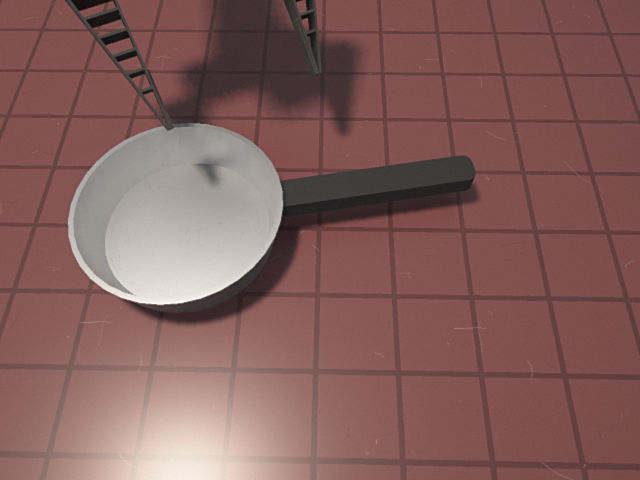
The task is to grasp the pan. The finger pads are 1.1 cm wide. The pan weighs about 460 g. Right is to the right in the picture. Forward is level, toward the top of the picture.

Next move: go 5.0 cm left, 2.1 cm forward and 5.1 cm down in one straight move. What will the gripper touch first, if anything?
The pan
